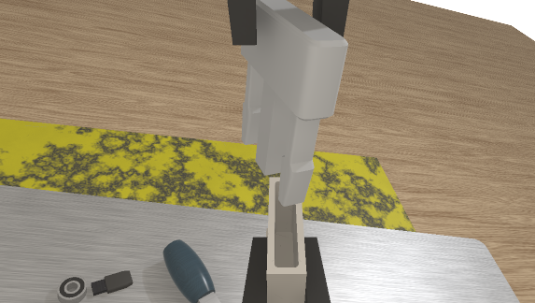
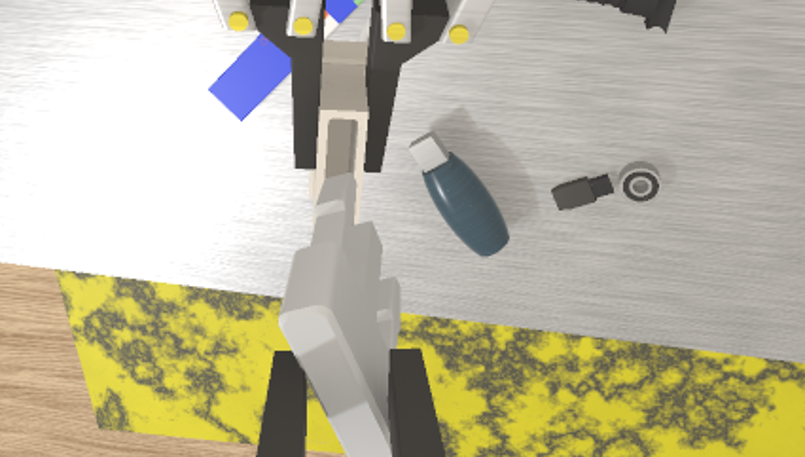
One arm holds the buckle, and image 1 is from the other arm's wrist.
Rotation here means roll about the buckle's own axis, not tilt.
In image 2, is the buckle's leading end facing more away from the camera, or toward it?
away
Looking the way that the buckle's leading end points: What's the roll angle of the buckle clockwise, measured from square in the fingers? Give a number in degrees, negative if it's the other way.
-20.7
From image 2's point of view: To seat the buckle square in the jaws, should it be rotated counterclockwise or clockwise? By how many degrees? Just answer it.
clockwise, 20.7°
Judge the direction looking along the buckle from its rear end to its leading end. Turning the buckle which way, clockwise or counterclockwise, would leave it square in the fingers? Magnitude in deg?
clockwise, 20.7°
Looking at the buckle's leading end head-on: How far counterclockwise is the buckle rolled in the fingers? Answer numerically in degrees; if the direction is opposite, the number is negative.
-20.7
